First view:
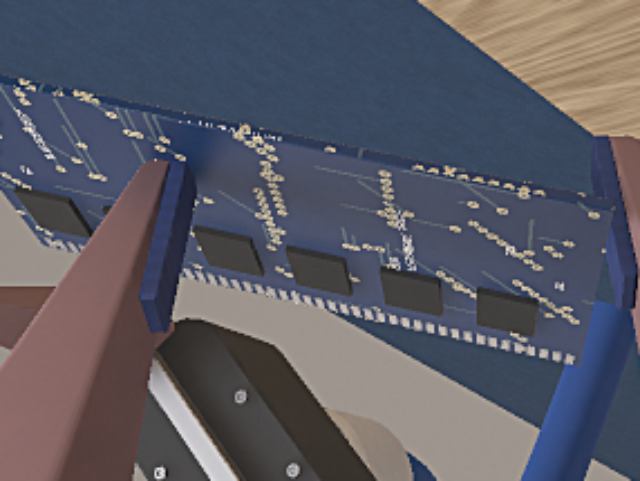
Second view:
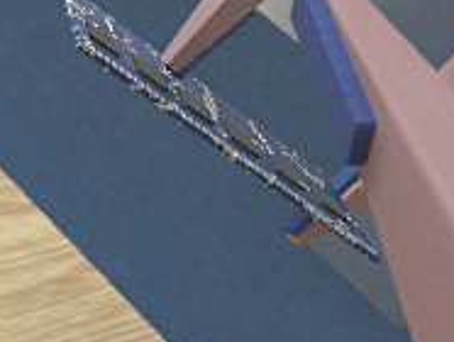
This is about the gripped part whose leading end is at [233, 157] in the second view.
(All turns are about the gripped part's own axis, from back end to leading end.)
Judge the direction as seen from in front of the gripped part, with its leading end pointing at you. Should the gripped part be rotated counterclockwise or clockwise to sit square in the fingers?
clockwise
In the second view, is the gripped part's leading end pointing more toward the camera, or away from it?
toward
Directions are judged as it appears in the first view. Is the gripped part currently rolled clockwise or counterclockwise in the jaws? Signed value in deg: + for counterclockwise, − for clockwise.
-17
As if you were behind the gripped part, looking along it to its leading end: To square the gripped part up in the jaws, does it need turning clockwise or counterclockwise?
counterclockwise
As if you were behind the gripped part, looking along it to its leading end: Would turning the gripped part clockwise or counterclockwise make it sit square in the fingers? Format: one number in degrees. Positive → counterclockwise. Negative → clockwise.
17
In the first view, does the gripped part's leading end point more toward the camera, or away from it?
away
